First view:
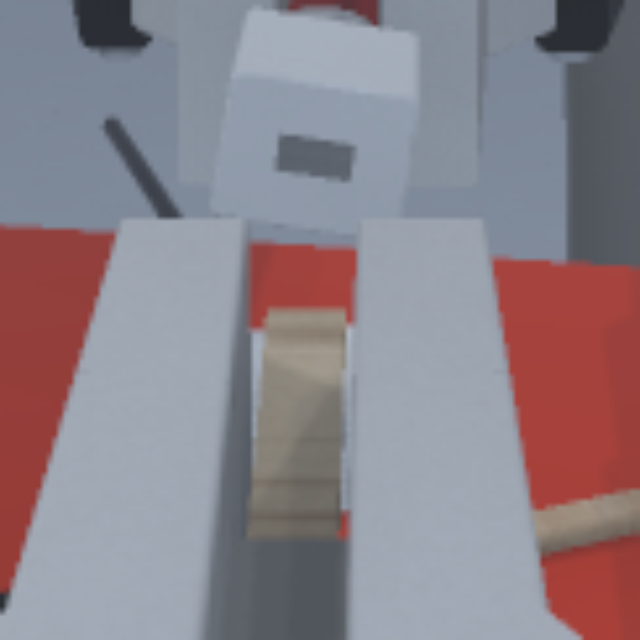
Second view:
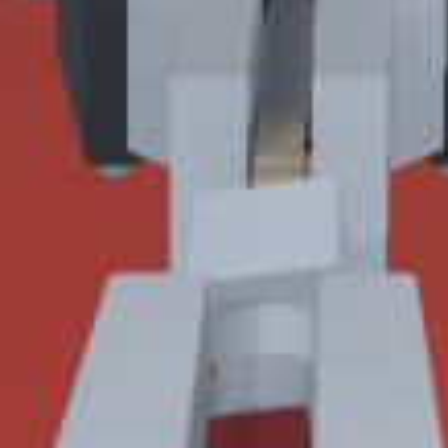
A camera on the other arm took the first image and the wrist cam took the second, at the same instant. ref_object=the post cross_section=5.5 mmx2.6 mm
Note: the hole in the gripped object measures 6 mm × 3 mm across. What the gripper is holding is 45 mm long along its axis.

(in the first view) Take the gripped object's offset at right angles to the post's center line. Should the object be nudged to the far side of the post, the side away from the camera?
Yes
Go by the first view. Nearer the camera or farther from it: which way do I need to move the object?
Farther from it.
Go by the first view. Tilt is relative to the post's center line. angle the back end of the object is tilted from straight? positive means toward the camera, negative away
-12°
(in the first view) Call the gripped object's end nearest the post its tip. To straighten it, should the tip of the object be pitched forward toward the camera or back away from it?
The tip should be pitched back away from the camera.
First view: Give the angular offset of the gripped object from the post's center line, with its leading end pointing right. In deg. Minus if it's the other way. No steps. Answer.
-1
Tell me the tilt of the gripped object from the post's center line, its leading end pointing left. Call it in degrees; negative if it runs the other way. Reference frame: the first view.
1
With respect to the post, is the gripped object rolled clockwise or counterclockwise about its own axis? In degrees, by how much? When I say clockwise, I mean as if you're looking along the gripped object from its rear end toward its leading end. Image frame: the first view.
Counterclockwise, 9 degrees
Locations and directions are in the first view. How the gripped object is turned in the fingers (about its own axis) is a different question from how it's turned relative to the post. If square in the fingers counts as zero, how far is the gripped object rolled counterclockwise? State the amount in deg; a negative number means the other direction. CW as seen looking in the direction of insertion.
9
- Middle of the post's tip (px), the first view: (306, 325)
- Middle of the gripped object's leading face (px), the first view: (315, 157)
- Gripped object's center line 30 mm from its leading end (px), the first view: (330, 32)
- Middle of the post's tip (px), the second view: (278, 189)
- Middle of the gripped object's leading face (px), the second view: (273, 235)
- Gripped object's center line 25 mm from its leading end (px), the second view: (262, 399)
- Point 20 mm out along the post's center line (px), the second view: (273, 261)
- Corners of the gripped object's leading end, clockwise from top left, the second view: (190, 193), (339, 173), (355, 276), (209, 295)
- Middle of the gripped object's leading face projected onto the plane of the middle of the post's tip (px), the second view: (278, 173)
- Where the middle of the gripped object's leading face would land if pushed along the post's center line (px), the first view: (306, 302)
